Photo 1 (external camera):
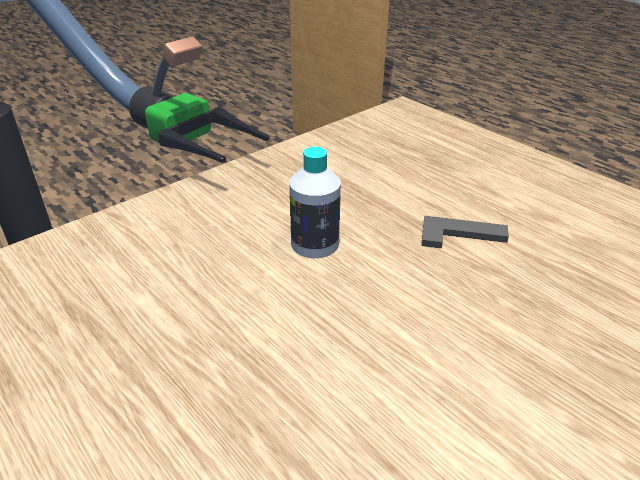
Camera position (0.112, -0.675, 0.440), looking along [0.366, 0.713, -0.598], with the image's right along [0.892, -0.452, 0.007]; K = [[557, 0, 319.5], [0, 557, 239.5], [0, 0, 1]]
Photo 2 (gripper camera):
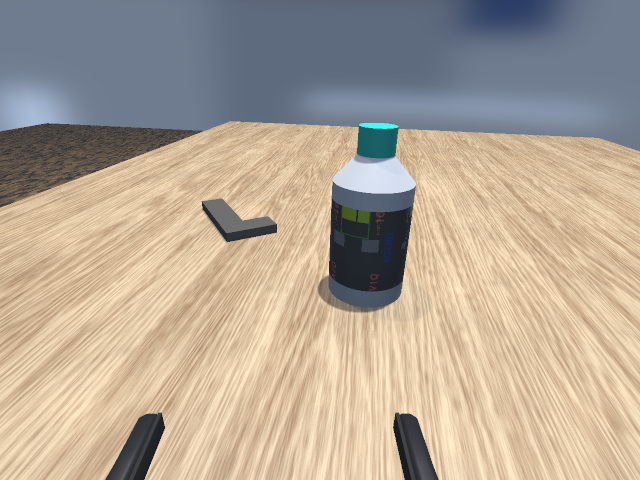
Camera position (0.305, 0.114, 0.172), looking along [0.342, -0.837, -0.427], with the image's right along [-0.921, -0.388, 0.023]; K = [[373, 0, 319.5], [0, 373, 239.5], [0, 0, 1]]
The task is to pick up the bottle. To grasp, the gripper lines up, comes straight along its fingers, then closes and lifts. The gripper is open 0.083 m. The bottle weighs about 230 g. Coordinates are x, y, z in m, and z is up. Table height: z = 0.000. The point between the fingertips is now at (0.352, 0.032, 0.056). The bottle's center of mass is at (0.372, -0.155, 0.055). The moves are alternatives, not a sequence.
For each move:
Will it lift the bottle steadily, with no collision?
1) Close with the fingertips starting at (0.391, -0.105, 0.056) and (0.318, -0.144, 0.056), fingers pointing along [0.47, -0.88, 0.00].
No.
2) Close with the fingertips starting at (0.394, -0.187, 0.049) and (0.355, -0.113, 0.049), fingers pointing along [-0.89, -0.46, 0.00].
Yes.
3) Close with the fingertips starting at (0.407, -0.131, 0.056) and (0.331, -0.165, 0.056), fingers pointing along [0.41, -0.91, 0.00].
Yes.
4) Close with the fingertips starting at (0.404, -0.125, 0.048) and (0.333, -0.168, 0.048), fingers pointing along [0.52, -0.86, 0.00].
Yes.
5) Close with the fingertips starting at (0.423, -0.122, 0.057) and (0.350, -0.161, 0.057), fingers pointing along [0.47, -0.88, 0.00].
No.
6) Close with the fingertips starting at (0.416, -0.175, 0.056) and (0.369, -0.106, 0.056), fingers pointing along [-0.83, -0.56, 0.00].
No.
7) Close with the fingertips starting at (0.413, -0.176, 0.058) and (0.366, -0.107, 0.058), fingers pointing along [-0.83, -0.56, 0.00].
No.
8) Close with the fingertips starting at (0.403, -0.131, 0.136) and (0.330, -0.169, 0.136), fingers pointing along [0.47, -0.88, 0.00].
No.
